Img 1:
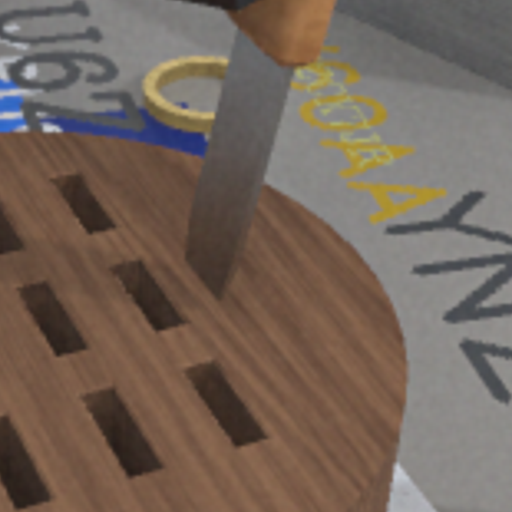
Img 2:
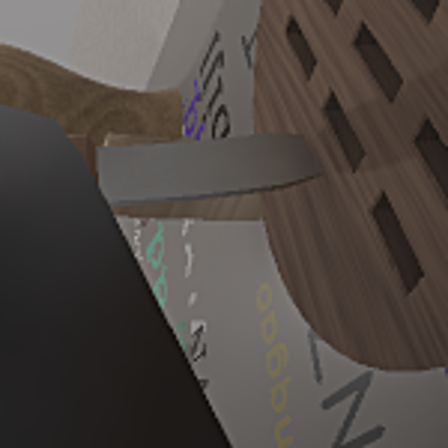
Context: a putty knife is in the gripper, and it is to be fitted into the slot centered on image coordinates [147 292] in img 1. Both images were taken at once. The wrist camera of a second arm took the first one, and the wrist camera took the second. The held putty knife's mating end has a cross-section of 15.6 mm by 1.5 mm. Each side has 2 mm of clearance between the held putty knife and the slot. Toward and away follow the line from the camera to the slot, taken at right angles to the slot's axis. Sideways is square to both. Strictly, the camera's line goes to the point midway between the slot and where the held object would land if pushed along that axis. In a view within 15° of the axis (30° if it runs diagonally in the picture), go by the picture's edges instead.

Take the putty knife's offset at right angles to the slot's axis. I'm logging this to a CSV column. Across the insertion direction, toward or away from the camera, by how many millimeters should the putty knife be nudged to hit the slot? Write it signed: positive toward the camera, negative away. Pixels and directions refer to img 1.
1
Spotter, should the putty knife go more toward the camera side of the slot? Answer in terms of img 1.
Yes
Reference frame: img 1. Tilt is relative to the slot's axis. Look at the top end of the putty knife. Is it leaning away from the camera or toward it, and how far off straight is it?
Away from the camera, 5 degrees
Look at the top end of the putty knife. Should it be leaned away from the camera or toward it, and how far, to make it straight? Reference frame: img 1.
Toward the camera, 5 degrees
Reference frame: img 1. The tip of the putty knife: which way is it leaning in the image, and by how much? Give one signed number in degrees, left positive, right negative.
10°
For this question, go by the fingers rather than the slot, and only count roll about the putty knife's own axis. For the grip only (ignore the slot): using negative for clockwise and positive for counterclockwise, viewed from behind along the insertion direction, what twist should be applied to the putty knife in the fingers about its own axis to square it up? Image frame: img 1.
11°
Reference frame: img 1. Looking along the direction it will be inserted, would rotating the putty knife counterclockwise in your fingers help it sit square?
Yes
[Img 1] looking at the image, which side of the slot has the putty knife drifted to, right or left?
right
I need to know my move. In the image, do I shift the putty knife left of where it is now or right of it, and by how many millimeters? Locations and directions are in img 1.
Left of it, 9 mm
